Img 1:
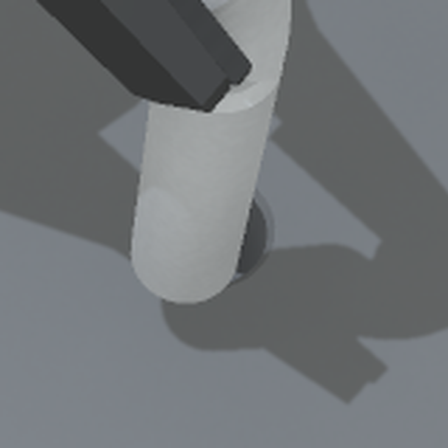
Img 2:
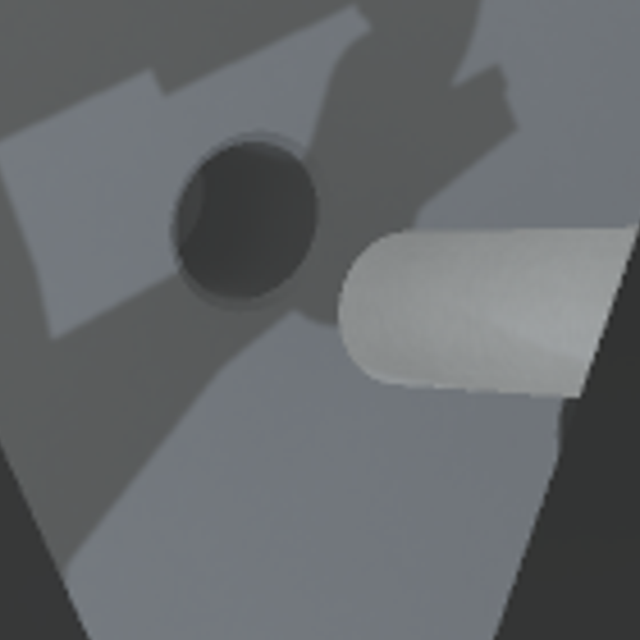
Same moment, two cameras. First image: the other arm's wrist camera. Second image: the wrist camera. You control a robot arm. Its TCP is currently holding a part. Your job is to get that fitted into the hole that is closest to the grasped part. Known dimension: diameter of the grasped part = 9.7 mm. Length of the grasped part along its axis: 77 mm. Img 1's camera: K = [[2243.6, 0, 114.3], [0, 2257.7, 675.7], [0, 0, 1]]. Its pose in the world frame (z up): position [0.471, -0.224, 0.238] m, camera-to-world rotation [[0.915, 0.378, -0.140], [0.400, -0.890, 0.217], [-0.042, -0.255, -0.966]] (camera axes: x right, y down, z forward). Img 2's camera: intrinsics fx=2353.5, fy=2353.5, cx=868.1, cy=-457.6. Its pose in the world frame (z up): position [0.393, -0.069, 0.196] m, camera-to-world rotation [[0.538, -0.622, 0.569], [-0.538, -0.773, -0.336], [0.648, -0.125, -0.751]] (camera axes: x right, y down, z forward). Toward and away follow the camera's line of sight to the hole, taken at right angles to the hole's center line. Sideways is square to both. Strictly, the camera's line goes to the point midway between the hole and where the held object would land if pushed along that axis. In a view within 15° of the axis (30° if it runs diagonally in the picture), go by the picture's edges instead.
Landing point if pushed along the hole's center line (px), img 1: [184, 303]
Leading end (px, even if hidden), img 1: [183, 258]
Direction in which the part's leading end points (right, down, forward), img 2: [-0.65, 0.22, 0.72]
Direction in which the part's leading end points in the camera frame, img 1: [-0.05, 0.28, 0.96]
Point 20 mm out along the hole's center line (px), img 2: [398, 250]
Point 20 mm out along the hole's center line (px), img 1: [212, 126]
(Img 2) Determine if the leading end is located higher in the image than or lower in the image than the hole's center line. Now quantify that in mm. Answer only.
3 mm lower
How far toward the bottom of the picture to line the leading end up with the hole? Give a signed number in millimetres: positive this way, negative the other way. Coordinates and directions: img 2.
-3
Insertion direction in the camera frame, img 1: [0.04, 0.25, 0.97]
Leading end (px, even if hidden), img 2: [396, 307]
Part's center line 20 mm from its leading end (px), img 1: [203, 146]
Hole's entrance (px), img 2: [252, 220]
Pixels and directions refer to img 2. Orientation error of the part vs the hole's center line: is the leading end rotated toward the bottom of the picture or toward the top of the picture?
Down
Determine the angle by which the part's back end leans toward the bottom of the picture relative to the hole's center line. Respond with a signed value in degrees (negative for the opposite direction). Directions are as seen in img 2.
-5.7
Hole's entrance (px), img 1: [212, 230]
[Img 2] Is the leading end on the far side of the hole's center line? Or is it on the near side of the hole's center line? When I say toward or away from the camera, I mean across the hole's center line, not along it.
Far side
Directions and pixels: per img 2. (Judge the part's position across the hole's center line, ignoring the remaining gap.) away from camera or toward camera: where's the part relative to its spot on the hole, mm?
away from camera, 7 mm
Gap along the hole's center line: 10 mm
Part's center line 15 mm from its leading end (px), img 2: [519, 310]
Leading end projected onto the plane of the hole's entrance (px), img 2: [328, 290]
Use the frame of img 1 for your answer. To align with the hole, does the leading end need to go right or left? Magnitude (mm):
3 mm right
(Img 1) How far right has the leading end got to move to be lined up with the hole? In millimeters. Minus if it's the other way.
+3
